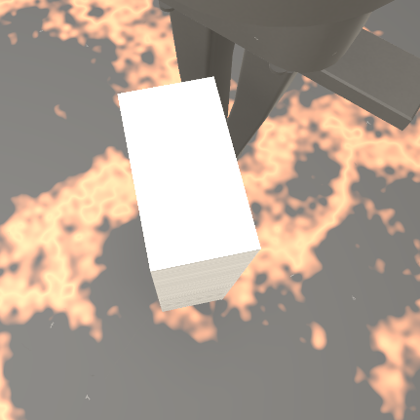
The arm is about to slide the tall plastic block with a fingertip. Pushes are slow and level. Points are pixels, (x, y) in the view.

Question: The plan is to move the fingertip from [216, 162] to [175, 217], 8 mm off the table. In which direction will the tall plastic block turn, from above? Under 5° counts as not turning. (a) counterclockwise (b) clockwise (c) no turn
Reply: a
